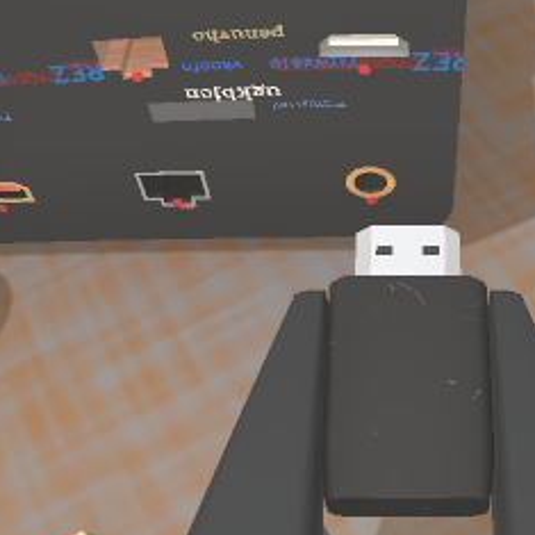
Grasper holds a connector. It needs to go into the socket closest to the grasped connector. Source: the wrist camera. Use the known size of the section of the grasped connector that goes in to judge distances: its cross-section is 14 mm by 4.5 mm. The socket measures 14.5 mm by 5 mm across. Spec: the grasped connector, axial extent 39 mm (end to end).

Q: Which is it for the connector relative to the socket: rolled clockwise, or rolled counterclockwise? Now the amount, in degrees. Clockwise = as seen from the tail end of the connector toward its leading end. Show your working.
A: Across its leading end, its midline runs from (356, 233) to (459, 233)
Matched to the socket, that would run from (356, 233) to (459, 233)
So it's rolled about 0°
So: 0 degrees
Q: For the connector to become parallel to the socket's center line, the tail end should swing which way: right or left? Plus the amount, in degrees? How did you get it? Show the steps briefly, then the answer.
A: Leading end at (407, 233)
30 mm back along its center line: (407, 437)
If it were straight, that would be at (407, 437)
The difference has a component of 0.0 px left
At about 8.24 px/mm, that's 0.0 / 8.24 = 0.0 mm
Its tail end leans asin(0.0 / 30) = 0° that way
So: 0 degrees
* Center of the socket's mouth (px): (363, 45)
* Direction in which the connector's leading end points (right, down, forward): [0.00, -0.88, 0.48]
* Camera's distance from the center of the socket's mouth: 15.3 cm
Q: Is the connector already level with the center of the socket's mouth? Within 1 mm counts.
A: No
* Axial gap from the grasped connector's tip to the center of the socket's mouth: 37.6 mm
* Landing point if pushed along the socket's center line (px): (407, 44)
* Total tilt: 0 degrees
